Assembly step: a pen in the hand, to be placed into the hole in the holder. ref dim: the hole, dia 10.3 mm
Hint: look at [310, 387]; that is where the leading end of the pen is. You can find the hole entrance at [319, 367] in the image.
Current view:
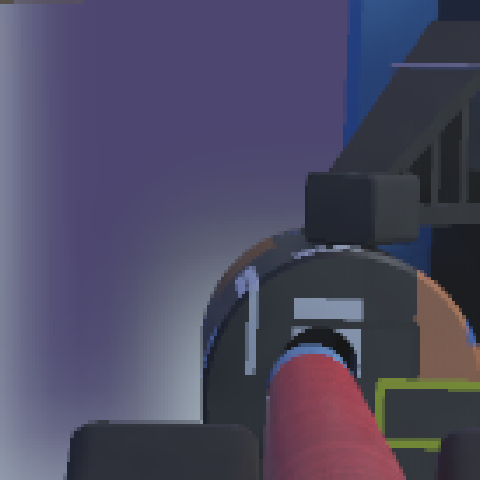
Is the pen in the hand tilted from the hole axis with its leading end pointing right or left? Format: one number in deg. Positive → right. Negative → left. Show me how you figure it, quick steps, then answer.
Leading end at [310, 387]
50 mm back along its center line: [322, 443]
If it were straight, that would be at [350, 475]
The difference has a component of 27.9 px left
At about 11.99 px/mm, that's 27.9 / 11.99 = 2.3 mm
Its back end leans asin(2.3 / 50) = 3° that way, so its leading end points right
Answer: 3
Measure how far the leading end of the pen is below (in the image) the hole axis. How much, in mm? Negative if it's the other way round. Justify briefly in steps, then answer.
Leading end at [310, 387], hole at [319, 367]
Gap along the axis ≈ 29.8 mm
Pushed straight in, it lands at [295, 354]
Its miss has a component of 13.4 px up in the image
Scale that way ≈ 7.83 px/mm
Offset = 13.4 / 7.83 = 1.7 mm
Answer: -1.7
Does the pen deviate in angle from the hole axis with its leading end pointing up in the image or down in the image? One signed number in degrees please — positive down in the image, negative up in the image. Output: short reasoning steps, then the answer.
Leading end at [310, 387]
50 mm back along its center line: [322, 443]
If it were straight, that would be at [350, 475]
The difference has a component of 32.4 px up in the image
At about 12.48 px/mm, that's 32.4 / 12.48 = 2.6 mm
Its back end leans asin(2.6 / 50) = 3° that way, so its leading end points down in the image
Answer: 3
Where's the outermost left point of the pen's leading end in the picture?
[276, 387]
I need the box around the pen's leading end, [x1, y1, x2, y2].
[276, 353, 343, 421]
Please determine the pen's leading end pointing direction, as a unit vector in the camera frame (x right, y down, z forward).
[-0.04, 0.19, 0.98]
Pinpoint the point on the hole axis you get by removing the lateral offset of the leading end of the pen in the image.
[338, 402]
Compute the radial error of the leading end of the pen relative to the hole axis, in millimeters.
3.6 mm
